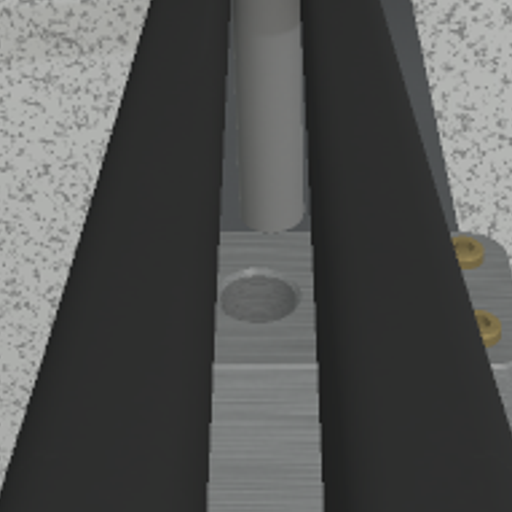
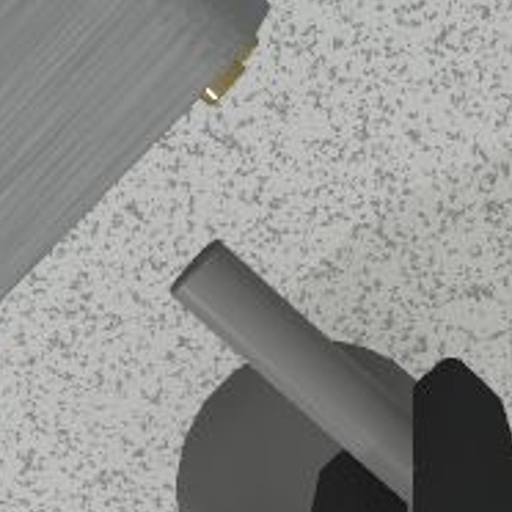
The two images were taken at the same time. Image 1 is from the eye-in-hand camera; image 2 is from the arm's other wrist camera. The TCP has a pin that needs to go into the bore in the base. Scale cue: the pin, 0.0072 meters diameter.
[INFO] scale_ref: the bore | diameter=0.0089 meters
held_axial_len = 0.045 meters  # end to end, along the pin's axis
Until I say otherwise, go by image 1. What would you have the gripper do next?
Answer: Move the pin 1.5 mm left. Then slide it straight in.
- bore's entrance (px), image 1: [258, 294]
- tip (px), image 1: [271, 215]
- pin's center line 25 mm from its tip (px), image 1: [266, 19]
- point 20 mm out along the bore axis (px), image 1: [258, 145]
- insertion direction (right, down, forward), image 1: [0.00, 0.93, 0.37]
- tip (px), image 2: [192, 264]
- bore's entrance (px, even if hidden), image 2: [116, 173]
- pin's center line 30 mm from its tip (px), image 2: [412, 460]
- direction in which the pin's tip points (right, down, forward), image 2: [-0.72, -0.66, -0.23]
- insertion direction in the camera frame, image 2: [-0.70, -0.66, -0.26]
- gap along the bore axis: 11.3 mm
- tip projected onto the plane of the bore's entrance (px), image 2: [105, 185]
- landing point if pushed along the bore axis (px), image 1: [271, 297]

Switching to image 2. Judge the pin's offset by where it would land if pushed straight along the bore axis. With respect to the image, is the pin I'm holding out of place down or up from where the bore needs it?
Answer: down

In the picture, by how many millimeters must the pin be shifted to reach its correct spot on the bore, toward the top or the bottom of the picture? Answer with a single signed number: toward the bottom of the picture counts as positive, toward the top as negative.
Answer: -1.6 mm
